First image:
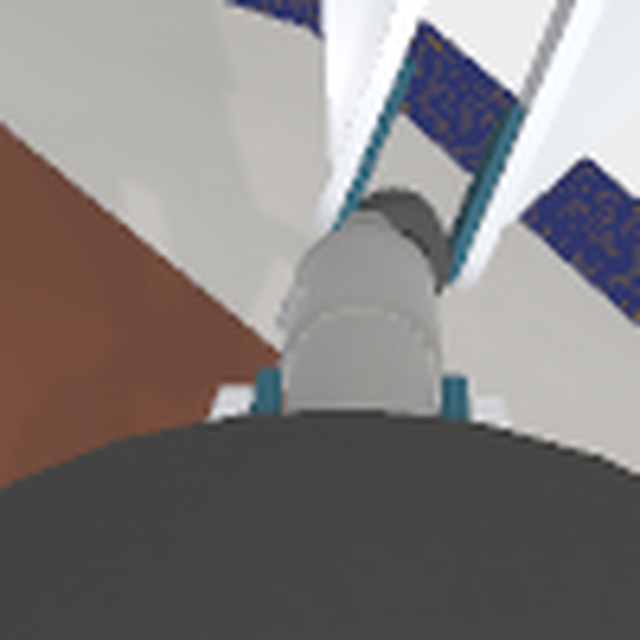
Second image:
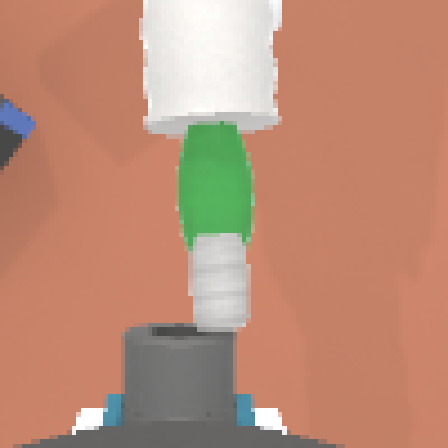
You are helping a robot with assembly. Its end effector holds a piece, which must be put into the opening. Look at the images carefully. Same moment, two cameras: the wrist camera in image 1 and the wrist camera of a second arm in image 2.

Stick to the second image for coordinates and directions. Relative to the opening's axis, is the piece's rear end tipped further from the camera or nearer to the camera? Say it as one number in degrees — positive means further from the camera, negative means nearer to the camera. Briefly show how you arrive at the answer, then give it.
If it were straight, the piece would be seen about 79° from end-on
It's seen about 89° from end-on
Its rear end leans 89 - 79 = 10° further from the camera, so its leading end points nearer to the camera
=> 10
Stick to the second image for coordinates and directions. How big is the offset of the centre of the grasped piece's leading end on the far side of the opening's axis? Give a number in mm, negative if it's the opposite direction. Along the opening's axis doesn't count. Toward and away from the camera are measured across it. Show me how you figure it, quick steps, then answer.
Leading end at [221, 328], opening at [179, 331]
Gap along the axis ≈ 0.6 mm
Pushed straight in, it lands at [221, 333]
Its miss has a component of 2.3 px nearer to the camera
Scale that way ≈ 1.68 px/mm
Offset = 2.3 / 1.68 = 1.4 mm
=> -1.4
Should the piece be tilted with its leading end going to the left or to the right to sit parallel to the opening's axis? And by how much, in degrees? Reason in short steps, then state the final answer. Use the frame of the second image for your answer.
Leading end at [221, 328]
30 mm back along its center line: [208, 54]
If it were straight, that would be at [224, 46]
The difference has a component of 14.6 px to the left
At about 9.36 px/mm, that's 14.6 / 9.36 = 1.6 mm
Its rear end leans asin(1.6 / 30) = 3° that way, so its leading end points to the right
=> 3° left
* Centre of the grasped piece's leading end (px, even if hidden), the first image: [366, 233]
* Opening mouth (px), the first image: [398, 259]
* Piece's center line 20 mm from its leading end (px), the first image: [364, 286]
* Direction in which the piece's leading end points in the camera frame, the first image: [0.04, -0.33, 0.94]
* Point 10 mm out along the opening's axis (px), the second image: [179, 242]
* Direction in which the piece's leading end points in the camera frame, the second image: [0.05, 1.00, 0.05]
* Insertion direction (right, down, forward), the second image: [0.00, 0.98, 0.21]
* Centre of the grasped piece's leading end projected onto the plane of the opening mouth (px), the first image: [366, 232]
